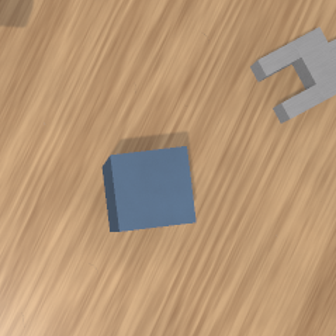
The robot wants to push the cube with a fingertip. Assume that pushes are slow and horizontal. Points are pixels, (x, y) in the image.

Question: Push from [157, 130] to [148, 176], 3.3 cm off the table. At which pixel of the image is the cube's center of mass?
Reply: [145, 192]

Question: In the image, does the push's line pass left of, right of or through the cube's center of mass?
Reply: Through it

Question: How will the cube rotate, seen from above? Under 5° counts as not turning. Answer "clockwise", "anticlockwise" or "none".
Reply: none
